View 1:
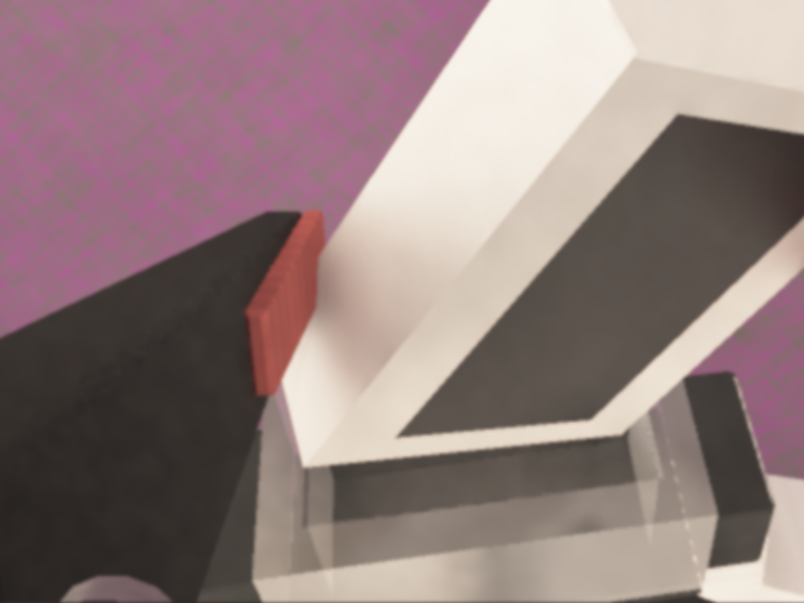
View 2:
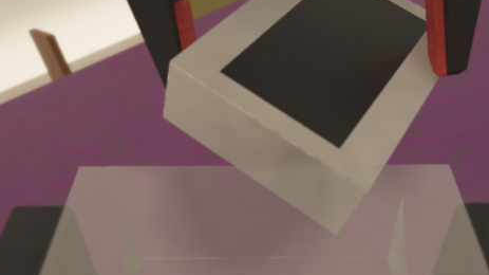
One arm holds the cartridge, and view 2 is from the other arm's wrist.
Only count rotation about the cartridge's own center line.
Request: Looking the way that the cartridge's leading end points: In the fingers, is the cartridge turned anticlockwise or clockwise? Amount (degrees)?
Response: Anticlockwise, 25 degrees
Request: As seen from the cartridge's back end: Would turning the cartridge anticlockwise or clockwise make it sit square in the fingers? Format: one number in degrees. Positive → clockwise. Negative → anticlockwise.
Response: 25
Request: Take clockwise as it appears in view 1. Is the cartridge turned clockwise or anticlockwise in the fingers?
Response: Anticlockwise
